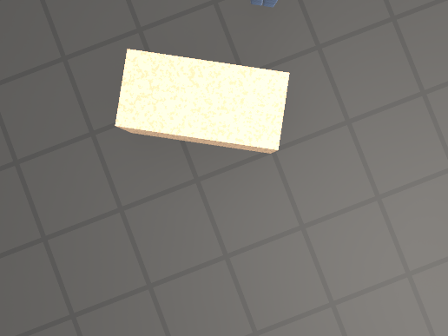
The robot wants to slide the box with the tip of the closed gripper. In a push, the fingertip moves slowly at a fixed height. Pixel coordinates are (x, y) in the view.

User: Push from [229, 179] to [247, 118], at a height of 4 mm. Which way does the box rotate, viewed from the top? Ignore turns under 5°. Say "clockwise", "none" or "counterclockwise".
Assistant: counterclockwise

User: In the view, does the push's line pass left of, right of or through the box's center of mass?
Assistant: Right of it

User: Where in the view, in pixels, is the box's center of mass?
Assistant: [204, 105]

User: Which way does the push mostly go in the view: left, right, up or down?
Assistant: up
